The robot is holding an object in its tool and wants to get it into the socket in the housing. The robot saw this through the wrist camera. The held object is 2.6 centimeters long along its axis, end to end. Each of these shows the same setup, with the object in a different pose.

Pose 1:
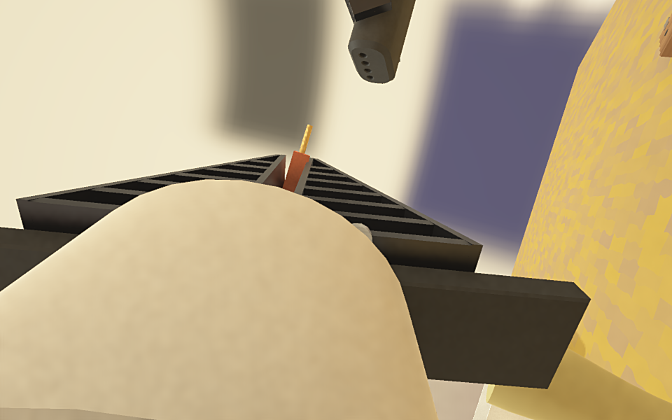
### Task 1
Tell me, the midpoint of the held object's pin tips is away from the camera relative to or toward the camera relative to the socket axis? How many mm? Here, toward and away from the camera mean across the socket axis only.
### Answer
Away, 4.5 mm

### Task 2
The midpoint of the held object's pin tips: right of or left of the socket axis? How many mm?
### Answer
Left, 14.6 mm

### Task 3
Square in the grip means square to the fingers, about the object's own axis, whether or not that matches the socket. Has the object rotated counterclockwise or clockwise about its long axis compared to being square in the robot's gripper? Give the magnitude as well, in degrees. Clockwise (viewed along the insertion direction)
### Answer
Clockwise, 6°

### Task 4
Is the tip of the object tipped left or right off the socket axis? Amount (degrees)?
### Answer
Right, 1°

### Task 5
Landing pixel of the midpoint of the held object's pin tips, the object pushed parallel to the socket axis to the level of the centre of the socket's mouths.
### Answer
[328, 61]

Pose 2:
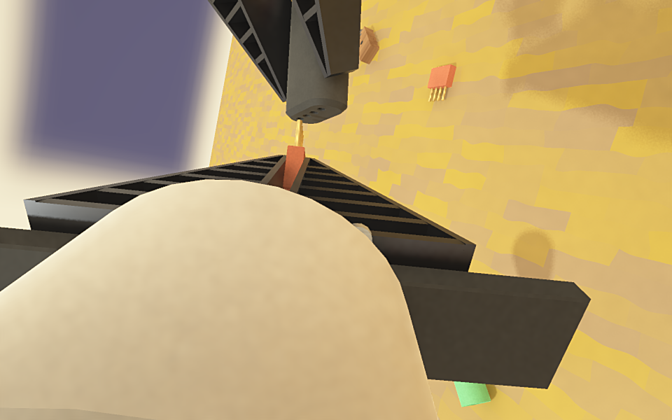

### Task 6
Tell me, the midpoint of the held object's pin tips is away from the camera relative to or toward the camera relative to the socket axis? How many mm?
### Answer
Away, 6.2 mm

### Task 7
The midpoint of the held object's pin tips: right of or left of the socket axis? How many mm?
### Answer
Left, 3.4 mm

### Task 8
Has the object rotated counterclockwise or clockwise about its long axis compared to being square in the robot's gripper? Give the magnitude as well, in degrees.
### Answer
0°

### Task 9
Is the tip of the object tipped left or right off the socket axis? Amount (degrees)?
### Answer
Right, 3°

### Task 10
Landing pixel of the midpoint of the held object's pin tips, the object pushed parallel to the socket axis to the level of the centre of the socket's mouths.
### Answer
[301, 118]

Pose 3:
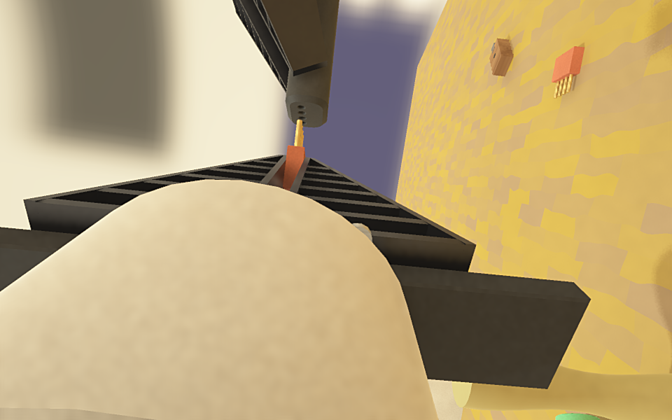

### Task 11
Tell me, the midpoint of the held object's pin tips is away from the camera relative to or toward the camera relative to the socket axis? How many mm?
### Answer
0.0 mm

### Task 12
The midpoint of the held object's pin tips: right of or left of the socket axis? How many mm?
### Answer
0.0 mm

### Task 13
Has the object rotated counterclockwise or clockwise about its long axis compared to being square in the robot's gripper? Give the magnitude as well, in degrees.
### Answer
0°

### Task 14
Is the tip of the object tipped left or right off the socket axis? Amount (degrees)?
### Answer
0°

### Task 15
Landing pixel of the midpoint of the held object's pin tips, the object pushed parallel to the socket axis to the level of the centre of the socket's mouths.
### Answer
[302, 115]

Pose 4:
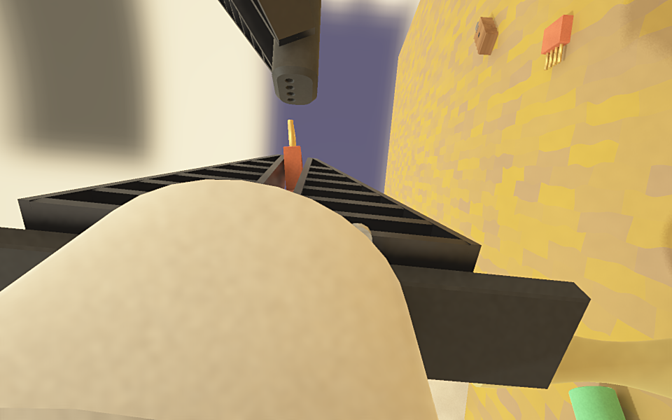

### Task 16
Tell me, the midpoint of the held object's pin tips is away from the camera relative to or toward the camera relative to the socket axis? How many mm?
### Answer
Away, 9.5 mm

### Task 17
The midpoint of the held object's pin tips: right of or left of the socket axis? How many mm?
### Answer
Right, 1.2 mm

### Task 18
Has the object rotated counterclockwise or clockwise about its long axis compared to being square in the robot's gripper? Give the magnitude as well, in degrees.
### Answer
0°

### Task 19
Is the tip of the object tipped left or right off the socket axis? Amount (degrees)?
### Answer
Left, 7°

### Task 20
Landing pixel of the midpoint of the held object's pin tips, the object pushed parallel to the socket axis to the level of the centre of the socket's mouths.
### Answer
[293, 102]

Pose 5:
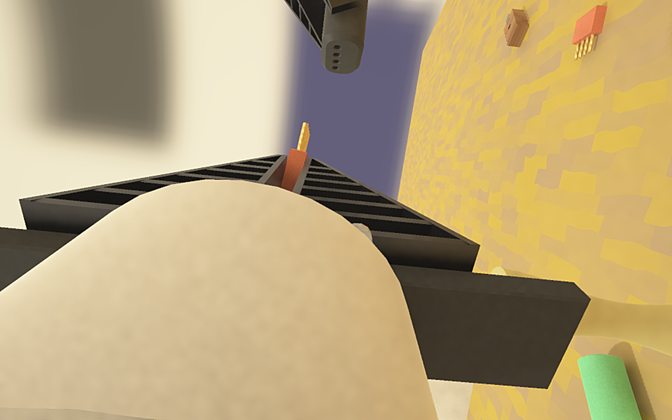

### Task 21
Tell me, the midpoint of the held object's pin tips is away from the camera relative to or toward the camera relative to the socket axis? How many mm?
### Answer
Toward, 0.4 mm

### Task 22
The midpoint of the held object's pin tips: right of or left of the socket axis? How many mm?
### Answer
Left, 8.6 mm

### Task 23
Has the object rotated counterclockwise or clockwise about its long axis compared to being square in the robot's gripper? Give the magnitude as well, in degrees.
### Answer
0°

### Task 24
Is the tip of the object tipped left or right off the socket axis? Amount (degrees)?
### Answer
Right, 7°

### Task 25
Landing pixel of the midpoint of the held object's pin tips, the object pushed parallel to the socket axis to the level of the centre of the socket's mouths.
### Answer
[314, 55]

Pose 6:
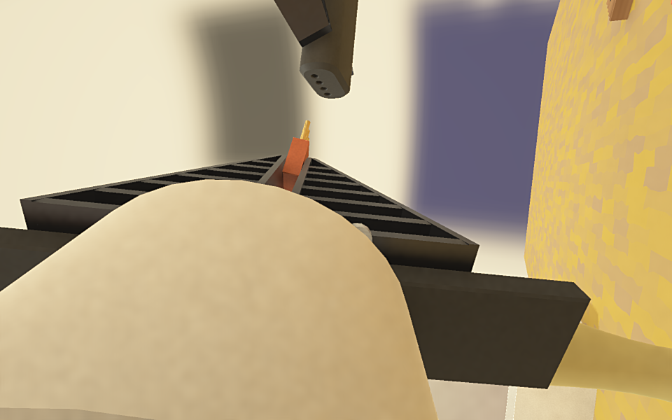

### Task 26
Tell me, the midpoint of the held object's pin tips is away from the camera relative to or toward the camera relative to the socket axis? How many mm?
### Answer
Away, 1.8 mm

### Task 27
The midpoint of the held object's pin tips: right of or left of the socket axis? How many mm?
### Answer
Left, 3.6 mm

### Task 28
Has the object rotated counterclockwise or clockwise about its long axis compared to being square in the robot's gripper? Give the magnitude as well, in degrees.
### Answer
Clockwise, 1°

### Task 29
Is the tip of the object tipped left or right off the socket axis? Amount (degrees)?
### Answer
Right, 8°

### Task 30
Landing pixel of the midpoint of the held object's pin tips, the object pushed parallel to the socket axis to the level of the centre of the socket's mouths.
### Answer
[312, 86]

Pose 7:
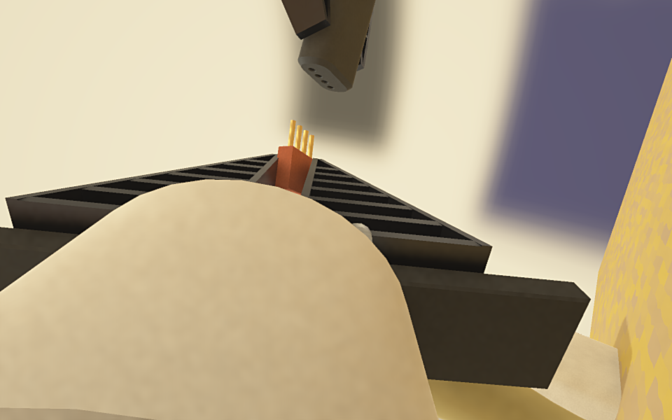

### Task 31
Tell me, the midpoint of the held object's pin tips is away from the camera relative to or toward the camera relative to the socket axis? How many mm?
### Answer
Toward, 5.1 mm

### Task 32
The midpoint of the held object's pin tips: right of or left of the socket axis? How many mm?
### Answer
Left, 2.0 mm

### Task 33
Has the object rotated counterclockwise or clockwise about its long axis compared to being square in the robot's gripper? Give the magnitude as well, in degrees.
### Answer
Counterclockwise, 27°

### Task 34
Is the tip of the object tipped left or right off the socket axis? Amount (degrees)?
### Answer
Left, 8°

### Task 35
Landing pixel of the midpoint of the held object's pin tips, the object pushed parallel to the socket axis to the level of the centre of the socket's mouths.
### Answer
[318, 72]
